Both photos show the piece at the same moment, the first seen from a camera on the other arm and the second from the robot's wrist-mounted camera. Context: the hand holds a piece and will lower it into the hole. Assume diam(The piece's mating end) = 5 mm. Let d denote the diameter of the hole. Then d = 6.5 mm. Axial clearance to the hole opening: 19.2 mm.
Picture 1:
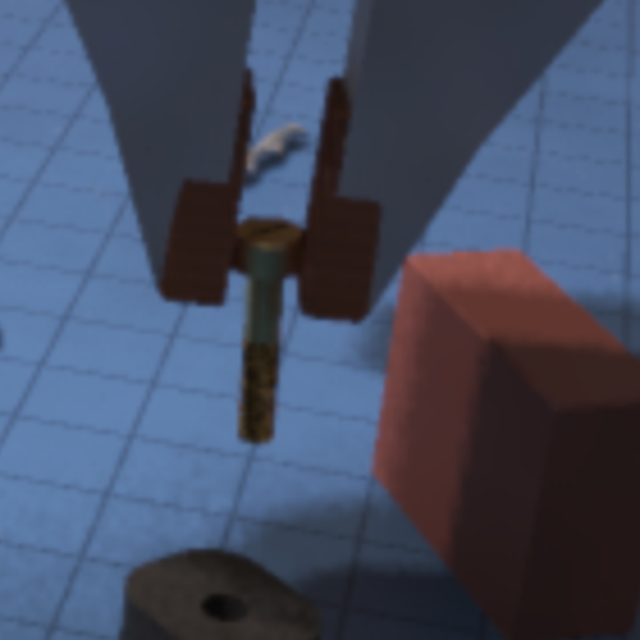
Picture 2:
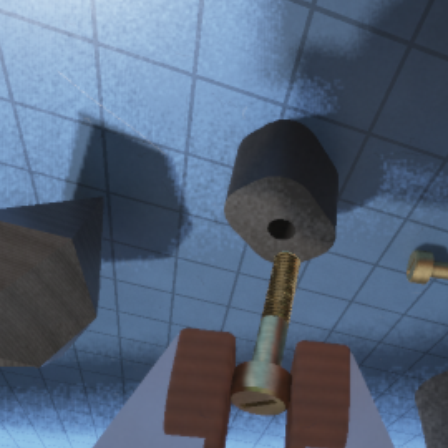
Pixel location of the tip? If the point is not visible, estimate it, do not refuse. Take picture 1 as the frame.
(255, 436)
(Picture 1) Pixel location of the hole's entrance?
(224, 607)
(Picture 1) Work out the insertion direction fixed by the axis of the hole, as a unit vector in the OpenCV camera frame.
[-0.06, 0.90, 0.43]
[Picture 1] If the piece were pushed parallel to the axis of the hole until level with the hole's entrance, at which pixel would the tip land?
(239, 561)
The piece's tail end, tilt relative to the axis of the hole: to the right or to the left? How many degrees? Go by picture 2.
left, 3°
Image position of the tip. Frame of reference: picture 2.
(287, 260)
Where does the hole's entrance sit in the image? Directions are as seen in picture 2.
(281, 229)
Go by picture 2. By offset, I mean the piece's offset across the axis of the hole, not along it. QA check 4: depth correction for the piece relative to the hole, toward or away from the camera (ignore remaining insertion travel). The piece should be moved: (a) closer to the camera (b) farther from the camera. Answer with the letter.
b
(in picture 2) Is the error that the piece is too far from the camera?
No
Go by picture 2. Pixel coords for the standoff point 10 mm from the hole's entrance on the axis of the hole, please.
(276, 262)
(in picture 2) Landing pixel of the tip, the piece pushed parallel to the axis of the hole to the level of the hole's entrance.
(296, 190)
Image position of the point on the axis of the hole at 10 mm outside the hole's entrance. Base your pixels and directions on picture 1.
(233, 542)
